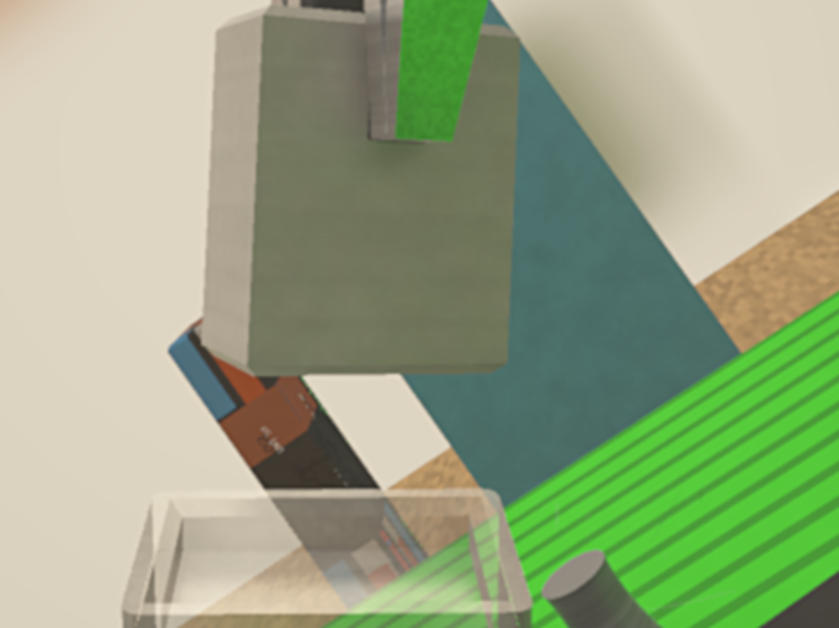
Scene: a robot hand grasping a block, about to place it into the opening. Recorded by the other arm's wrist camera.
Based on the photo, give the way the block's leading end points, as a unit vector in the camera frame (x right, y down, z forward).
[-0.04, 1.00, -0.02]
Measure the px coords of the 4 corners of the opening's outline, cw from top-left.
(181, 504), (469, 502), (492, 593), (160, 595)
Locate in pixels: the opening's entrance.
(325, 545)
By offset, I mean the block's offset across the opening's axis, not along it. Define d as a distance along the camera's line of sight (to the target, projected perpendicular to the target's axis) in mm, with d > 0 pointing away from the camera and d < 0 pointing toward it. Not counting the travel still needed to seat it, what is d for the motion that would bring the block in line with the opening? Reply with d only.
-2.6
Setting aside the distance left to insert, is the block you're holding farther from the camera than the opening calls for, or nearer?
Farther
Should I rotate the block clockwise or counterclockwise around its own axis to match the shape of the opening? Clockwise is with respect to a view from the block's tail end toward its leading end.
Clockwise
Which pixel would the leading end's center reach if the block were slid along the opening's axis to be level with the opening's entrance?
(351, 529)
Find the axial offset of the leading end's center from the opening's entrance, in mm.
12.9
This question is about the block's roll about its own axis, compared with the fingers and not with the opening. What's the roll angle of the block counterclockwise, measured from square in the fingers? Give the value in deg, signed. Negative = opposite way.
0
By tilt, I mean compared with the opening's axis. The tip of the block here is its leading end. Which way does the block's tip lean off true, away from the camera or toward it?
Toward
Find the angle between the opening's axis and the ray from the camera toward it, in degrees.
63
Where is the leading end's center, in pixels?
(350, 364)
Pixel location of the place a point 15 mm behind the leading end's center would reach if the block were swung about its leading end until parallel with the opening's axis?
(349, 163)
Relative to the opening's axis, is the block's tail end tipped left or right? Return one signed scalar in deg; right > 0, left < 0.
3
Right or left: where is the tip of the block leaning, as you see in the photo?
left
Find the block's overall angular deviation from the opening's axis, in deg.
12
